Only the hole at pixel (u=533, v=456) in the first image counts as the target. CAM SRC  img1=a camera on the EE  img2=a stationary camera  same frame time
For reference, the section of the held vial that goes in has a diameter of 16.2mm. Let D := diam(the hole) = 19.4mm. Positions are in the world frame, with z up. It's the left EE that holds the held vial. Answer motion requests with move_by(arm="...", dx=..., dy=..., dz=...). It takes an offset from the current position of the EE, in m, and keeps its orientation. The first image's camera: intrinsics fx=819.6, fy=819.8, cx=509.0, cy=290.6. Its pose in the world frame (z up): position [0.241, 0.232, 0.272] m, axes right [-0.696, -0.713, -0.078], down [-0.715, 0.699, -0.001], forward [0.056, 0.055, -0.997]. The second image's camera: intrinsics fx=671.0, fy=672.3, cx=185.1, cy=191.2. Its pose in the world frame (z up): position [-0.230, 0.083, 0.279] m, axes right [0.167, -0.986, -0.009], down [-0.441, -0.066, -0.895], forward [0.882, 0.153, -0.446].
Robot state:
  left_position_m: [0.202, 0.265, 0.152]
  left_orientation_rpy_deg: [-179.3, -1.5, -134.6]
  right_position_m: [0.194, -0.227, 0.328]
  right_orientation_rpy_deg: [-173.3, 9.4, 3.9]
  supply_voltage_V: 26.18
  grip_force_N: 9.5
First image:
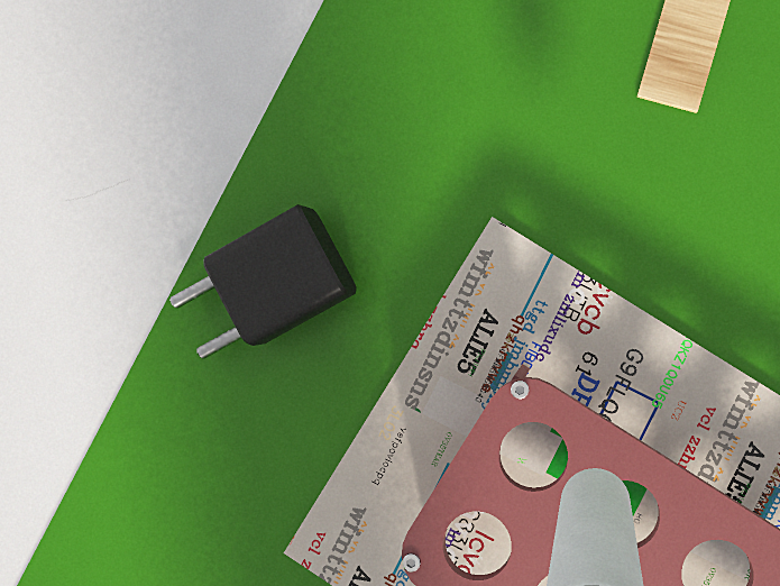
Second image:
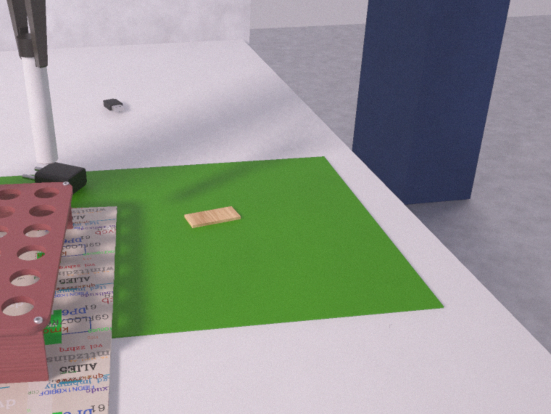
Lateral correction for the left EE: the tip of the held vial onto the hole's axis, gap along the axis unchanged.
move_by(arm="left", dx=0.014, dy=0.009, dz=0.000)

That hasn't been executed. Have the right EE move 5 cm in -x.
move_by(arm="right", dx=-0.050, dy=0.000, dz=0.000)

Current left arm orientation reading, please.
[-179.3, -1.5, -134.6]
